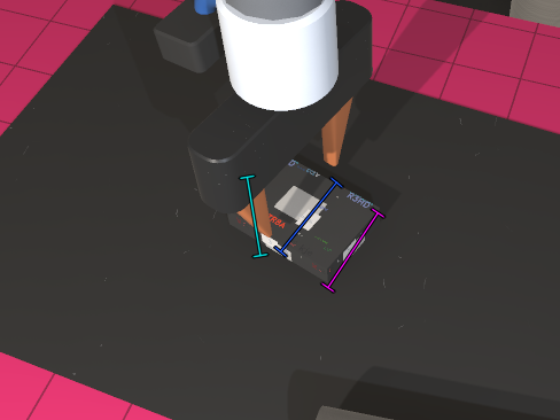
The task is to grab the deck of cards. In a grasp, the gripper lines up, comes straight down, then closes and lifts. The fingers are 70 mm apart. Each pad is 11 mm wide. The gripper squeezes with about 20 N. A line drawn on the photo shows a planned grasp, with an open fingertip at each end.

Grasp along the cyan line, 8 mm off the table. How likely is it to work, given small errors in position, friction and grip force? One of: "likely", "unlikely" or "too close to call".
unlikely
